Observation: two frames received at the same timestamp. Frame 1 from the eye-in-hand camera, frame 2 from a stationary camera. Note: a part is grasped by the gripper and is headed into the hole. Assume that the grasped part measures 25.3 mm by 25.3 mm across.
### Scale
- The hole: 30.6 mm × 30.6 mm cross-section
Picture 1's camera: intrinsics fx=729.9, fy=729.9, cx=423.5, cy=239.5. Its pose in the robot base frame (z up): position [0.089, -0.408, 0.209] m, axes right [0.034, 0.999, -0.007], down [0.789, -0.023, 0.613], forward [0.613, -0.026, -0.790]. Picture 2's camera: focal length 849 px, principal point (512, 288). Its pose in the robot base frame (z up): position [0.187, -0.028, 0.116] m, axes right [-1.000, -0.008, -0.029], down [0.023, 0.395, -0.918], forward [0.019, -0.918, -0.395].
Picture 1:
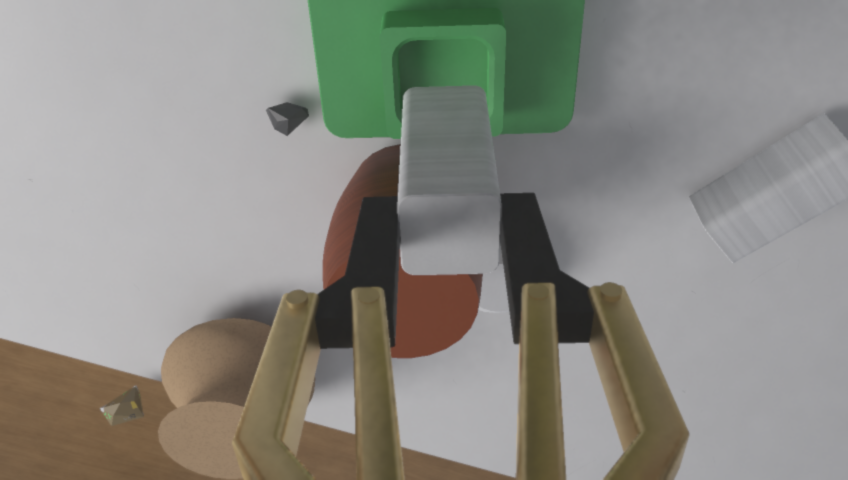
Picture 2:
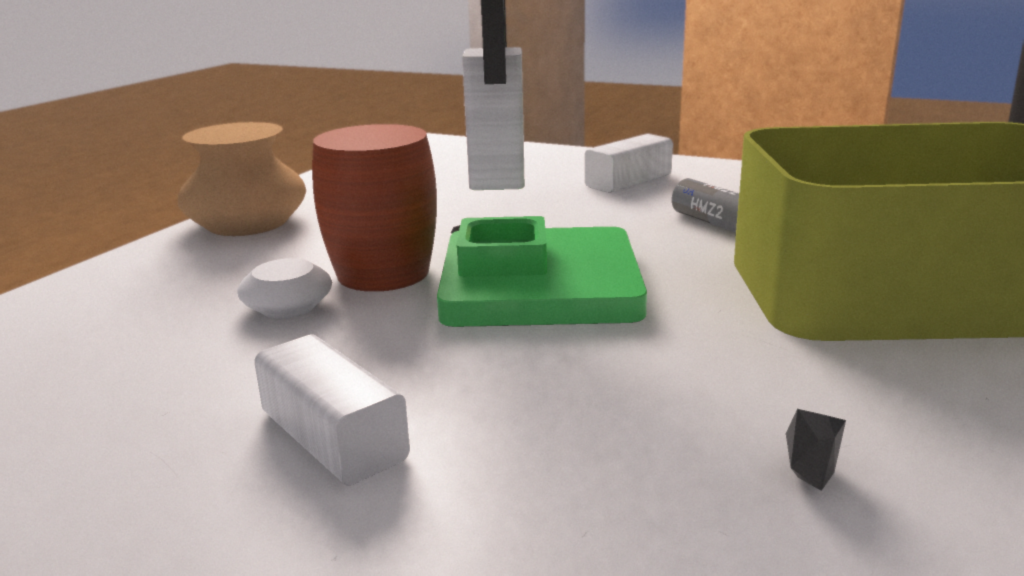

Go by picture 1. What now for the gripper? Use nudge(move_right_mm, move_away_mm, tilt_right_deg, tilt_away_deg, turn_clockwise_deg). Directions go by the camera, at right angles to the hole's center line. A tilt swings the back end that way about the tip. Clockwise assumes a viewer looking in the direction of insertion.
nudge(-0.1, -1.5, 0, 0, 0)
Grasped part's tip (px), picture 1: (445, 122)
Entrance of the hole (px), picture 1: (443, 84)
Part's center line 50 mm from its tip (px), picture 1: (449, 216)
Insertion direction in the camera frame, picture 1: [0.01, -0.61, 0.79]
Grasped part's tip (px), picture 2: (497, 182)
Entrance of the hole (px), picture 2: (502, 230)
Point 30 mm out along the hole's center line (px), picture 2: (500, 168)
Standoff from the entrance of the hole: 24 mm
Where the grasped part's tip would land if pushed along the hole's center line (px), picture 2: (499, 230)
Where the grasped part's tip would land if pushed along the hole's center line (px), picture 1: (444, 88)
